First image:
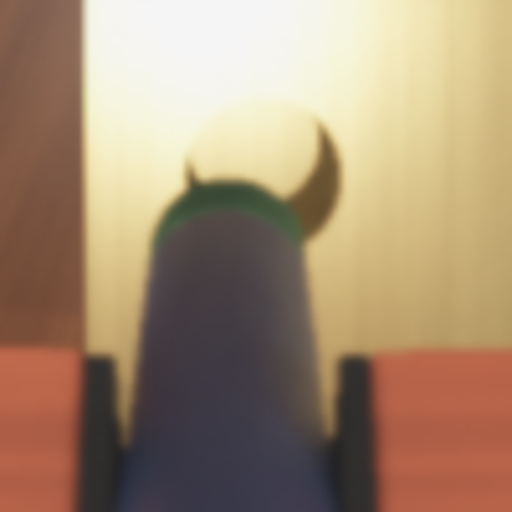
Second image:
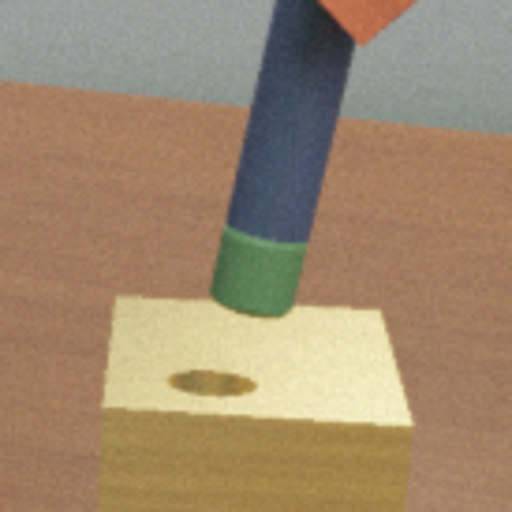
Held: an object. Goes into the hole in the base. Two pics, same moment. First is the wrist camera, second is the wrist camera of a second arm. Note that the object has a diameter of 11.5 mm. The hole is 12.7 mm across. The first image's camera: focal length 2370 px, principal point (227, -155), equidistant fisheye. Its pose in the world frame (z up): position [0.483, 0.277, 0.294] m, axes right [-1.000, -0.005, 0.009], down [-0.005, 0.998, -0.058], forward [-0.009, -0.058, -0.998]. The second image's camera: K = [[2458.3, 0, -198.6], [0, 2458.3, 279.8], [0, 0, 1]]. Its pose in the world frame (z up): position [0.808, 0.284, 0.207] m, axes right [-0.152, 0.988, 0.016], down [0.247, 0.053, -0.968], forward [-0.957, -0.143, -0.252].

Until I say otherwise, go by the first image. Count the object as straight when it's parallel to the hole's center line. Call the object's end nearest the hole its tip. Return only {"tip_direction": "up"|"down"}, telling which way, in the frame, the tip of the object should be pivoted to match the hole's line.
{"tip_direction": "down"}
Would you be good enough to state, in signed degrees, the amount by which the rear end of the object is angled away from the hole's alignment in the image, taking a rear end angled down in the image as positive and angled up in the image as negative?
+8.9°
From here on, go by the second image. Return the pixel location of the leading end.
(249, 307)
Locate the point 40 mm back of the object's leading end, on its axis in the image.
(316, 19)
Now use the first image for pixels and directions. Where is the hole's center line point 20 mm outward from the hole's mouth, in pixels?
(270, 200)
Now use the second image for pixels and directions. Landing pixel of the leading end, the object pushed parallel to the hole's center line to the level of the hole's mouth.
(243, 391)
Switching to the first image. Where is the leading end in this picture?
(227, 248)
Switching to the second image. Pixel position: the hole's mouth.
(211, 383)
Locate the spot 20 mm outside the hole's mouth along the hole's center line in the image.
(220, 242)
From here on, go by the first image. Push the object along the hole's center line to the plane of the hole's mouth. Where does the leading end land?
(225, 231)
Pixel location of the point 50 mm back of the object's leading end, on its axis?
(227, 495)
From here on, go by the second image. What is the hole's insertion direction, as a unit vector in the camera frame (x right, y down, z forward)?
[-0.02, 0.97, 0.25]
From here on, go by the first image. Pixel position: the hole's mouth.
(263, 176)
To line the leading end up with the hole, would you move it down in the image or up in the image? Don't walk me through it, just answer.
up
